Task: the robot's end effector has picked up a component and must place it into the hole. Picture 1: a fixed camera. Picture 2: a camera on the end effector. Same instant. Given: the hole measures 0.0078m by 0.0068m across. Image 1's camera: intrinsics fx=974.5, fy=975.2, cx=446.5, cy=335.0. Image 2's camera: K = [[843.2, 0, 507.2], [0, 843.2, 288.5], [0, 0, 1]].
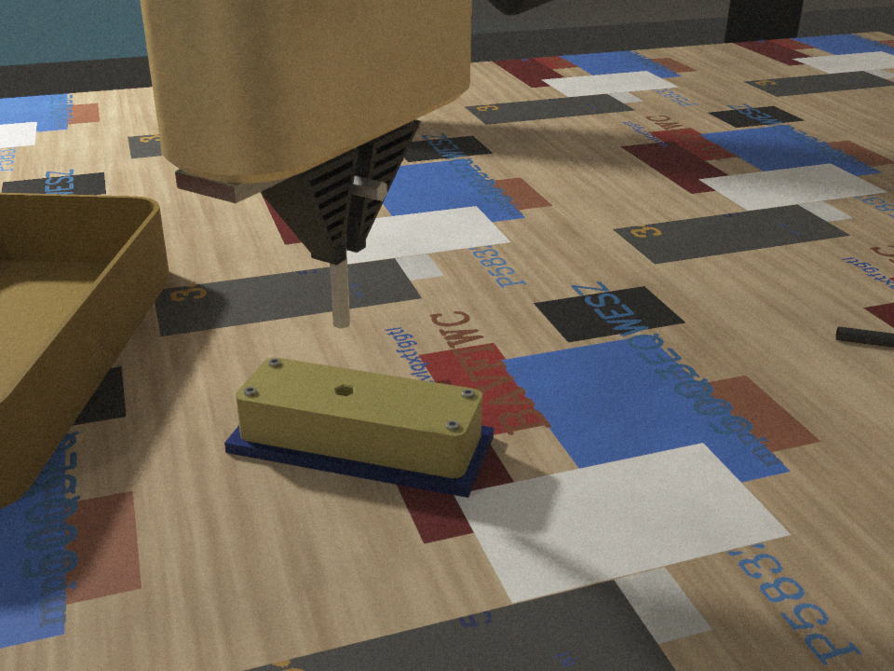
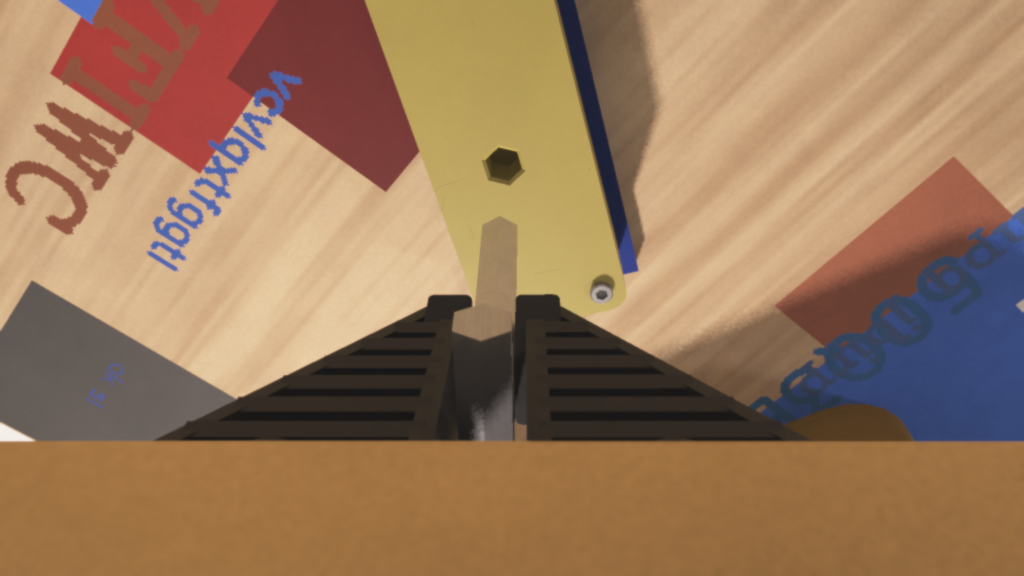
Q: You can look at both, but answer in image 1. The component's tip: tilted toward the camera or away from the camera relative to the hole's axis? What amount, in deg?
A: 0 degrees
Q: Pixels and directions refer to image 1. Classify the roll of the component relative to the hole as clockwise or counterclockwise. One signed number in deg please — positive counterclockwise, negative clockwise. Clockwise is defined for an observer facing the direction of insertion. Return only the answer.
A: -15
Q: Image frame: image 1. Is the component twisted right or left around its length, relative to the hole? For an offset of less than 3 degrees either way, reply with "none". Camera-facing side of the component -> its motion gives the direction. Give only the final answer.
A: left
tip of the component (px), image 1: (341,324)
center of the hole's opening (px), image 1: (345,390)
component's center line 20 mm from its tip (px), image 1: (339,278)
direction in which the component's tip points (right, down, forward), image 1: [-0.01, 0.87, 0.49]
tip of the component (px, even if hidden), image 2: (500,232)
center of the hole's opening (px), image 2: (503,165)
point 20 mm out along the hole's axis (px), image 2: (501,208)
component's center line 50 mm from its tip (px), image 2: (490,418)
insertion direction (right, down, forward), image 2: [0.02, -0.52, 0.85]
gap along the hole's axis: 29.8 mm
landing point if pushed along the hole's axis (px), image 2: (503,165)
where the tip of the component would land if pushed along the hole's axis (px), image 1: (345,390)
